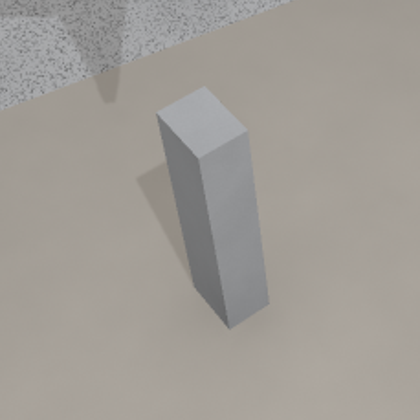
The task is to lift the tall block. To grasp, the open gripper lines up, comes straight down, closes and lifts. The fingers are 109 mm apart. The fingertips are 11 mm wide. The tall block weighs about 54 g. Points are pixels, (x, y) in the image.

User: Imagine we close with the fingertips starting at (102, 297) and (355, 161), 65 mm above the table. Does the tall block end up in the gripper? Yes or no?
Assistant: Yes
